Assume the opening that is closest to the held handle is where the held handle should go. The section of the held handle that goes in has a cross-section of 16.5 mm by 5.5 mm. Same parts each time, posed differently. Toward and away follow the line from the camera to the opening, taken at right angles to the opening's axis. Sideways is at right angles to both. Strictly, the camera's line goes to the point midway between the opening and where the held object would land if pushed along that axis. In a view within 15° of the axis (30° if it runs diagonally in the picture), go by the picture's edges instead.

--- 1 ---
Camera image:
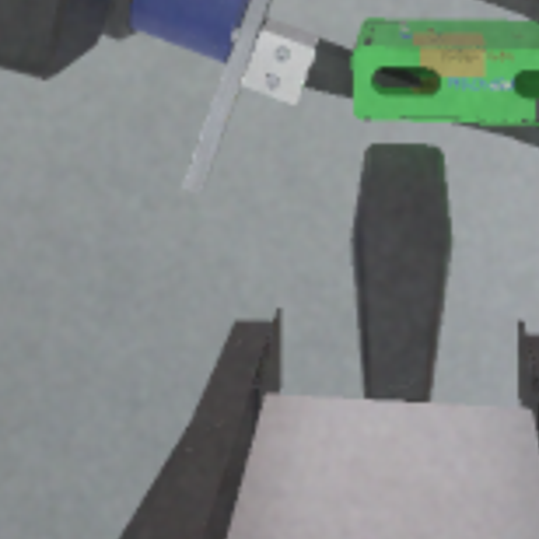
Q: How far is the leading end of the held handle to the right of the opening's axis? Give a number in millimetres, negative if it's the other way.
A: 0.0
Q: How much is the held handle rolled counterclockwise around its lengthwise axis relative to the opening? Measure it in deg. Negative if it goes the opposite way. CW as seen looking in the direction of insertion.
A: 0
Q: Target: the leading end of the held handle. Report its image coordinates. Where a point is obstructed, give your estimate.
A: (404, 151)
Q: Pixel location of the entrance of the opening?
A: (406, 81)

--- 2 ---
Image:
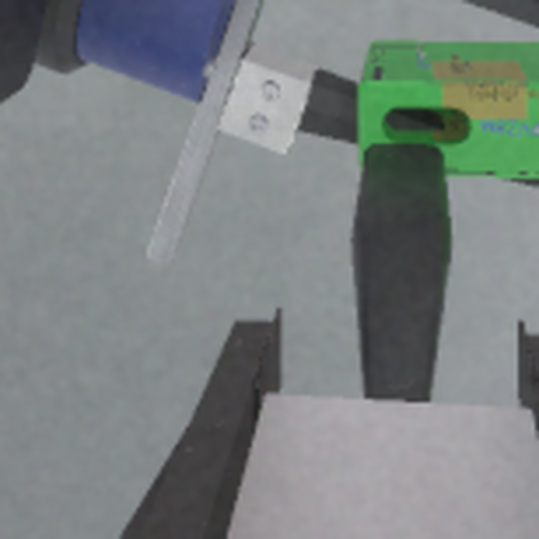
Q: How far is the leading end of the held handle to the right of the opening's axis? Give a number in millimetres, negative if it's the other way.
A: -4.7
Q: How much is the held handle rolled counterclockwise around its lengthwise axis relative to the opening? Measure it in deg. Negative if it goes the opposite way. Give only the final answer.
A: 0
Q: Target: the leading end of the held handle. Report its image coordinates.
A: (404, 151)
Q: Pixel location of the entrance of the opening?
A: (426, 125)

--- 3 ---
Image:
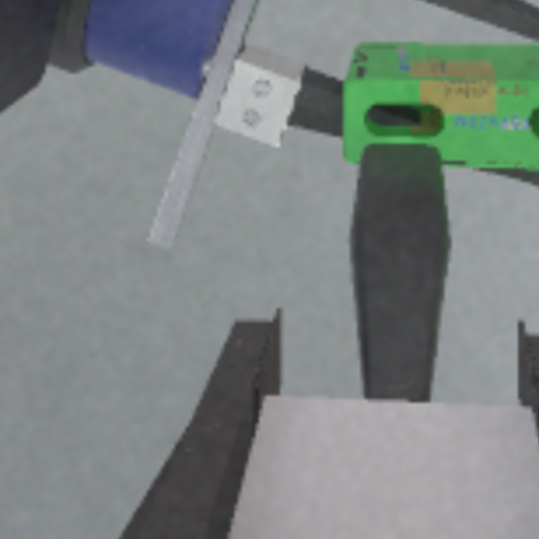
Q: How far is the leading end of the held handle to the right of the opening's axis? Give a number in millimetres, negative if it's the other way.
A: -0.5
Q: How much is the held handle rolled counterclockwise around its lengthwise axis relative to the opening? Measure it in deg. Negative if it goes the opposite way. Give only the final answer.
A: 0
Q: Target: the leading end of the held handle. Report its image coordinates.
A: (401, 151)
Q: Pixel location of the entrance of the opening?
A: (404, 120)

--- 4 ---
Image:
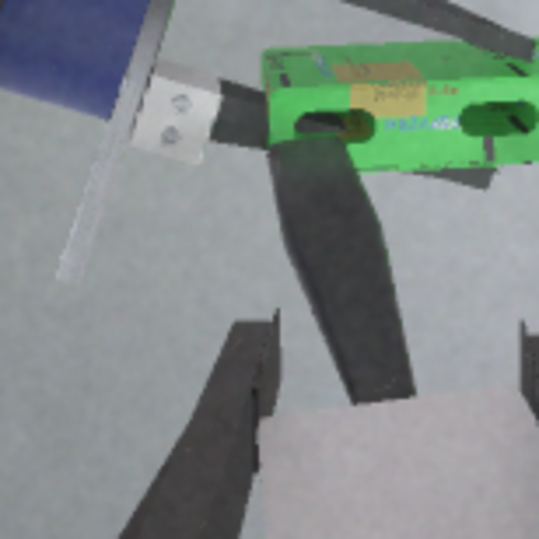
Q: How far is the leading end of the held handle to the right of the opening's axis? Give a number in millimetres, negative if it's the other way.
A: -7.5
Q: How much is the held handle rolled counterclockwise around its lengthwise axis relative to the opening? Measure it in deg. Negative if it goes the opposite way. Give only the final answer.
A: 3
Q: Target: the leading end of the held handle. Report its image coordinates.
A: (304, 145)
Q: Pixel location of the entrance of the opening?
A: (335, 127)

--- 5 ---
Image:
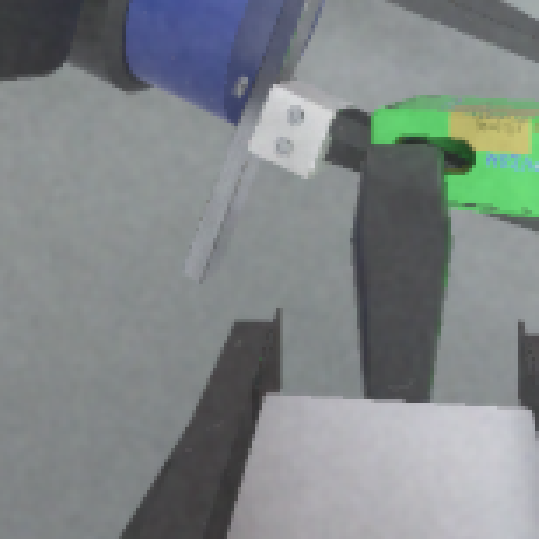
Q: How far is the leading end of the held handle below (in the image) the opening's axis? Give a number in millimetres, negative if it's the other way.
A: -3.5
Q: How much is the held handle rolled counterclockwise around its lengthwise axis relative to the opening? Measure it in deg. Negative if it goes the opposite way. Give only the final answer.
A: 0
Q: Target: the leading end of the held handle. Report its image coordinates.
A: (404, 151)
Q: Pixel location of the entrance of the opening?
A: (432, 154)

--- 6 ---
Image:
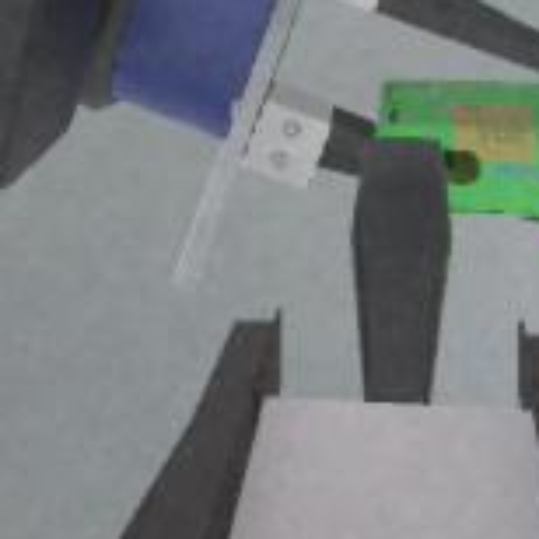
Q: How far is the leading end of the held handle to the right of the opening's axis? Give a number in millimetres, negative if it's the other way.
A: -7.7
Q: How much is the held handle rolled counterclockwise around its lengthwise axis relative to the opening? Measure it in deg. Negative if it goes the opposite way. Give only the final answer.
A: 0
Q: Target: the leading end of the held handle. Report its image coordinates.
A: (403, 144)
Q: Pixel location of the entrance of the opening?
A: (439, 166)
